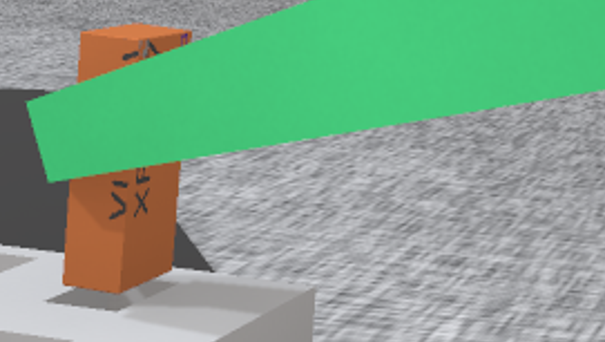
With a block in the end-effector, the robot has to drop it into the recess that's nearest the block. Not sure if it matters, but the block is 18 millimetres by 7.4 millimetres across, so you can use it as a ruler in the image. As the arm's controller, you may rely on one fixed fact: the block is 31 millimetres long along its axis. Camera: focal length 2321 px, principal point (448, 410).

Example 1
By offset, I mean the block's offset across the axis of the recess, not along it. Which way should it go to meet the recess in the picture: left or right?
Left
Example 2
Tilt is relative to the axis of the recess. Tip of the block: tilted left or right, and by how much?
Left by 2°
